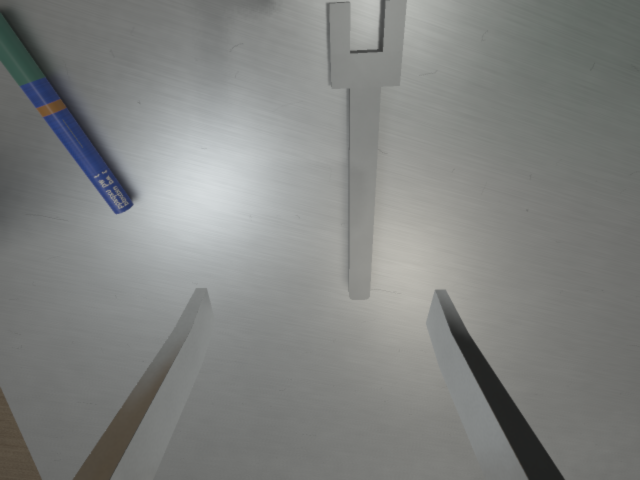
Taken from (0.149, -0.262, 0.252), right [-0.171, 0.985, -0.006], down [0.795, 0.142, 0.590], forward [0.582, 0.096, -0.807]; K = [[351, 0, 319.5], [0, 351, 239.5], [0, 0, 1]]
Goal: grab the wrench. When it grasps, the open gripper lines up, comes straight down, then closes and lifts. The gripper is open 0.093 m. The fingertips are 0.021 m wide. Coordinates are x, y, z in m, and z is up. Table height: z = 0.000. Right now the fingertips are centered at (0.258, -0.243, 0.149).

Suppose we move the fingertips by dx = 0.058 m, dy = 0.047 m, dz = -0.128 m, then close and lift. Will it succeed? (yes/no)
no

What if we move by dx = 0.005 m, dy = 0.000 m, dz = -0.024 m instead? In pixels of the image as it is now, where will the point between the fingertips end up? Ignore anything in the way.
(319, 277)

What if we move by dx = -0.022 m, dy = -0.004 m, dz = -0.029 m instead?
(320, 224)

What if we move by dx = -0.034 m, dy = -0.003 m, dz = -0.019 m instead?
(326, 214)

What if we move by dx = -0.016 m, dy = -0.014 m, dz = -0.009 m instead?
(295, 258)
